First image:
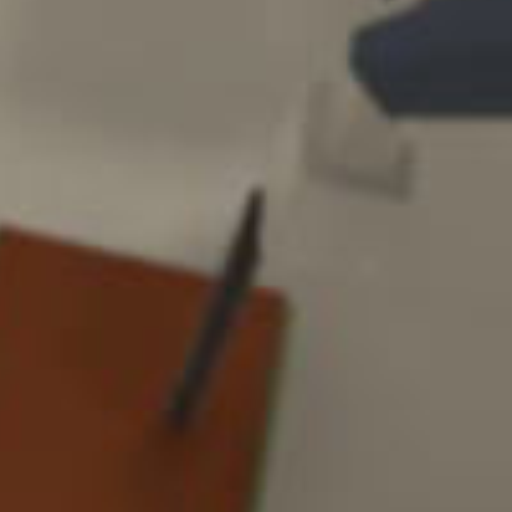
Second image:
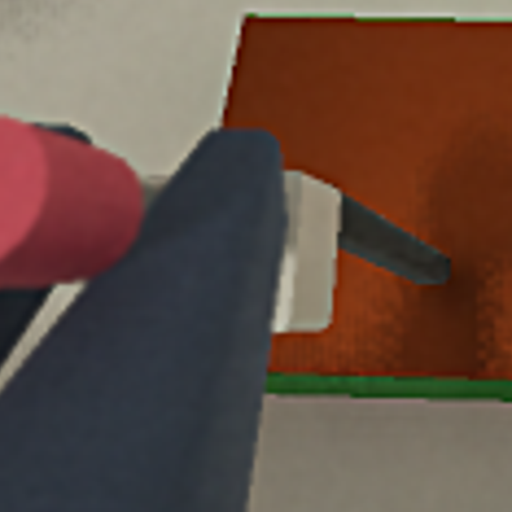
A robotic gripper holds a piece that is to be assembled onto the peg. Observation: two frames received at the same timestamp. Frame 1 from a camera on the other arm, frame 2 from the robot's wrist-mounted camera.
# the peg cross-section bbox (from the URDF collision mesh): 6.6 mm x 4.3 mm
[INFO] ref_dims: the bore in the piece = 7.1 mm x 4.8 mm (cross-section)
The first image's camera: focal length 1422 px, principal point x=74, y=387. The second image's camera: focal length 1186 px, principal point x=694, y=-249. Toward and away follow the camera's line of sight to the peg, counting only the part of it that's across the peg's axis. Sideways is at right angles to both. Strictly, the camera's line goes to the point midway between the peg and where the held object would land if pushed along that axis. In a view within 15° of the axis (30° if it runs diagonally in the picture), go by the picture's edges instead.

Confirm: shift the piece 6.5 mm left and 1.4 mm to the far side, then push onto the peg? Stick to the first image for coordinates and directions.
Not yet. Tilt the piece's back end 2° left and 4° to the near side, pivoting on its leading end. Turn it 4° clockwise, as seen from its back end. Then make that move, and guide it straight on.
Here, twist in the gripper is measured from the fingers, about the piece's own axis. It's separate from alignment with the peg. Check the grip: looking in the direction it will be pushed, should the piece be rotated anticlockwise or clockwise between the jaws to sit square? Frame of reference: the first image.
It should be rotated clockwise between the jaws.
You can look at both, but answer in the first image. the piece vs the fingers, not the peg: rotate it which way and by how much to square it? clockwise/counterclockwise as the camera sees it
clockwise, 4°
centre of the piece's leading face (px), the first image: x=314, y=219
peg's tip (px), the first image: x=264, y=205
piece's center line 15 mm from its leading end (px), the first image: x=355, y=145
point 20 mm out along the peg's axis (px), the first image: x=302, y=111
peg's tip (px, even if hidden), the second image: x=305, y=203
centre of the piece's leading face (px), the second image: x=258, y=260
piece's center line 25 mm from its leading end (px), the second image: x=174, y=244
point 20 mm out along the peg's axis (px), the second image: x=240, y=169
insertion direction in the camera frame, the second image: [0.01, 0.49, 0.87]
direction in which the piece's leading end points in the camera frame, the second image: [-0.05, 0.44, 0.90]
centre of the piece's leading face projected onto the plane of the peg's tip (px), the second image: x=269, y=264
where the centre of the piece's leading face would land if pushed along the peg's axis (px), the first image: x=307, y=233
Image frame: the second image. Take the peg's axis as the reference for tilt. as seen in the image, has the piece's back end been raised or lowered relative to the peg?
it's been lowered.
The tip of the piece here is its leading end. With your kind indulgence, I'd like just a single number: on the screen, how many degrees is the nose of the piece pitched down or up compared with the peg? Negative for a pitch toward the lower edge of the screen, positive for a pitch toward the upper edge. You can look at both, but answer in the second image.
+2°
